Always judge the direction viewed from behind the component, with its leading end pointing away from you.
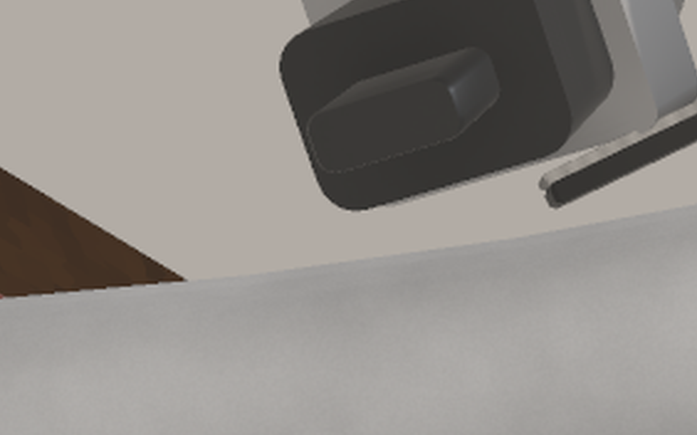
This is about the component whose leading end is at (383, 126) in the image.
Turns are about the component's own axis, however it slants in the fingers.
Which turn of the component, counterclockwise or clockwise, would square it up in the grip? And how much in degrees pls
Clockwise, 10°
